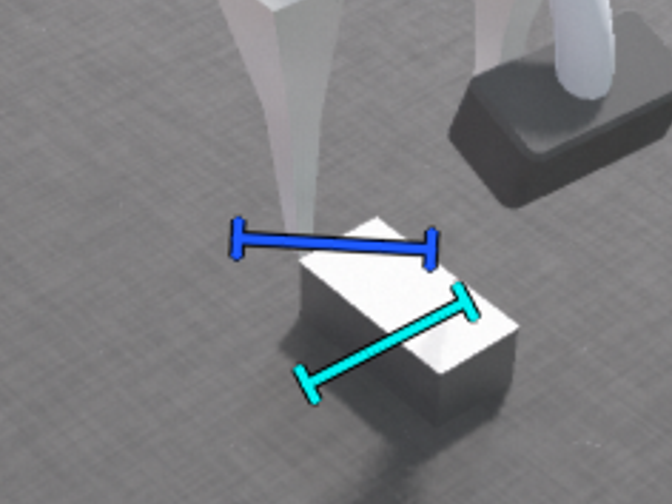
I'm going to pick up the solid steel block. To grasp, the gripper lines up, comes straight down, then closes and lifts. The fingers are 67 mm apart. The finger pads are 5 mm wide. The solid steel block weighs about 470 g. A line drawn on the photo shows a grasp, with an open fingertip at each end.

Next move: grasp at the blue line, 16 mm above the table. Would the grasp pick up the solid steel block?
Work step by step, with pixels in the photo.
Open fingertips: [237, 238] and [431, 249]
Way in: clear.
The fingers overlap it by 9 mm from their tips.
They meet a corner or a slope.
That's too steep for friction to hold.
Answer: No
